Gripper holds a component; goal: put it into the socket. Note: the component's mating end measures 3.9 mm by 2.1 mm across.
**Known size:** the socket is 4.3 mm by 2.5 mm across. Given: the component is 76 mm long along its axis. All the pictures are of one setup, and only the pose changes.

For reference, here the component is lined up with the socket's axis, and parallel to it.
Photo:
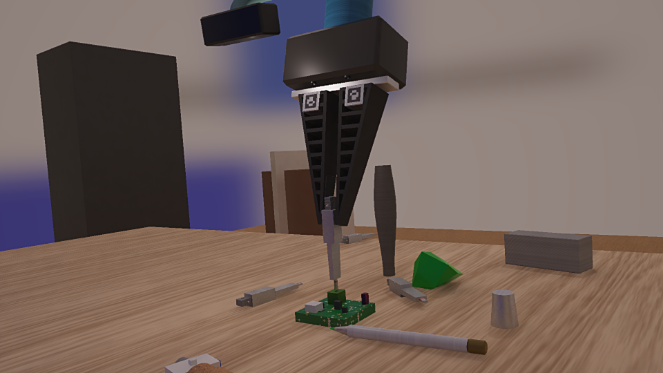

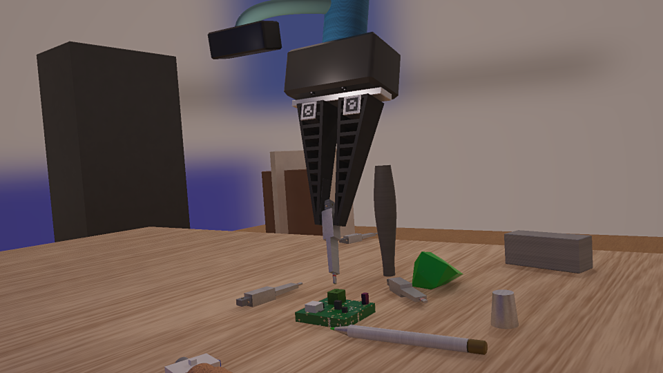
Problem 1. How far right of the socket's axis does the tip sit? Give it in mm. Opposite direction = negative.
-0.7
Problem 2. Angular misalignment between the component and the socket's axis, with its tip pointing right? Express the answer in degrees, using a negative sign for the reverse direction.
0
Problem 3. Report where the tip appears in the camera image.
(334, 283)

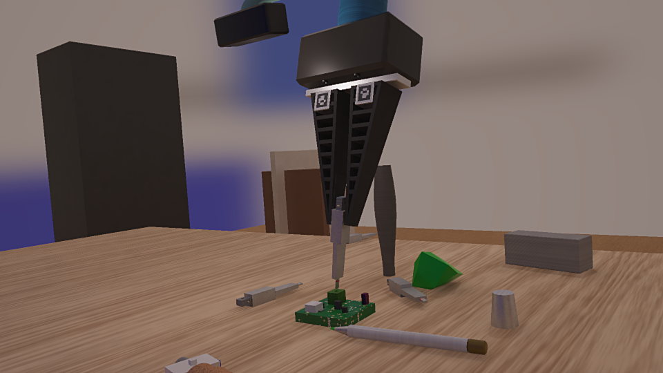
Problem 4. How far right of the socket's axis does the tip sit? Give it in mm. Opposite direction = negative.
+0.7
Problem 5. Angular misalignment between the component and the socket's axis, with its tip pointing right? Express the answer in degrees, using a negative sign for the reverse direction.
-7
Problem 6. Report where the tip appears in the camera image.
(336, 288)

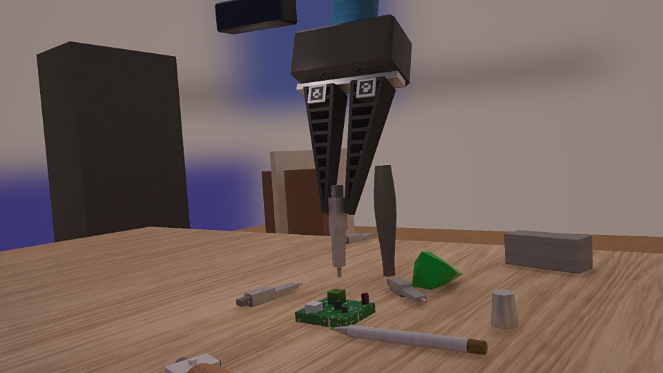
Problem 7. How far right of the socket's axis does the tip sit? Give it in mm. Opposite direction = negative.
+3.4
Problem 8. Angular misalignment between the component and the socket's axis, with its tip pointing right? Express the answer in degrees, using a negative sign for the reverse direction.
-2
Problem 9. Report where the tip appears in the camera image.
(339, 277)

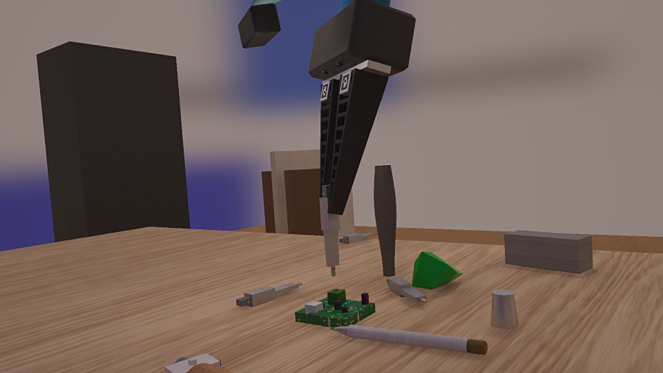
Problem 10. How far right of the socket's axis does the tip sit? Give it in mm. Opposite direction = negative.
-1.5
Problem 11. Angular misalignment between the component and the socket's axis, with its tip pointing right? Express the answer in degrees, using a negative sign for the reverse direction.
0
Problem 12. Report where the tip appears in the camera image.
(333, 276)

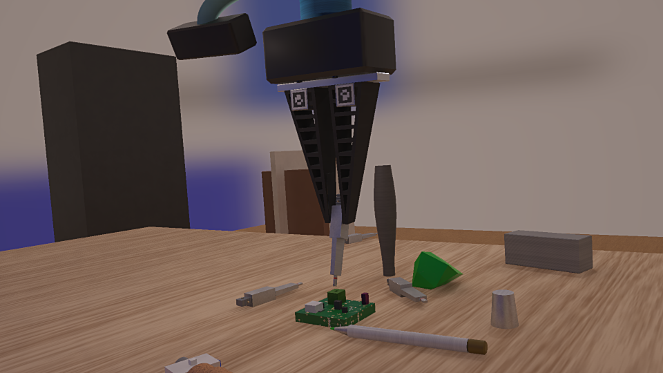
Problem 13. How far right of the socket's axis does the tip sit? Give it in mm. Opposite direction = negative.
-1.0
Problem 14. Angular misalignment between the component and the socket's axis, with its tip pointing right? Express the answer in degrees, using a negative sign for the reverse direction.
-8
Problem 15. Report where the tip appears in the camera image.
(334, 286)

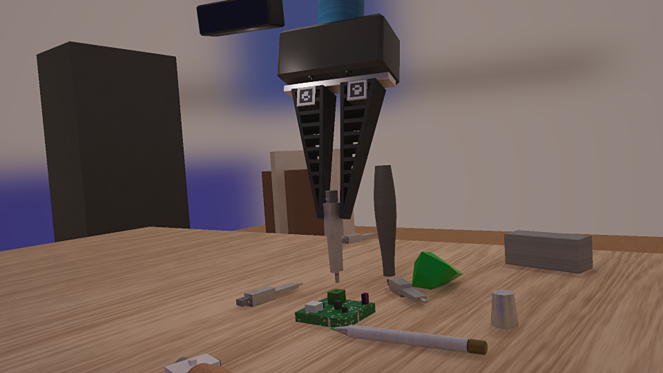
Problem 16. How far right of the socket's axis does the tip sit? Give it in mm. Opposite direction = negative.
+1.4
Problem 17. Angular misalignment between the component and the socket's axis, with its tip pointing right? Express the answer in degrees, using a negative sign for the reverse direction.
0
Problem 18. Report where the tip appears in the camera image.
(337, 282)

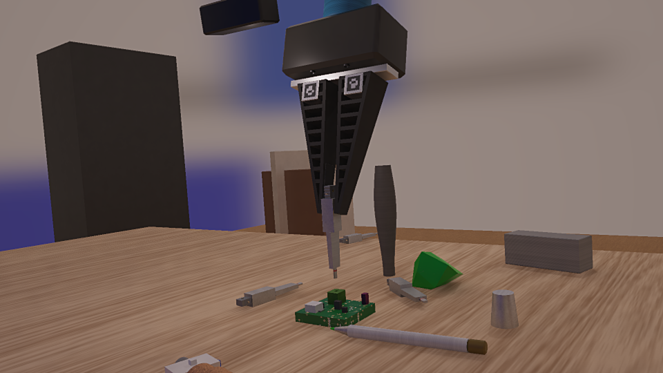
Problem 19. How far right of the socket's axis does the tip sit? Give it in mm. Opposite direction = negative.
0.0
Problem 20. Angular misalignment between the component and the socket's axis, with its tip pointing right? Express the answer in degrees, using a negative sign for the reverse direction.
0
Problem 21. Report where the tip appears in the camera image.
(335, 278)
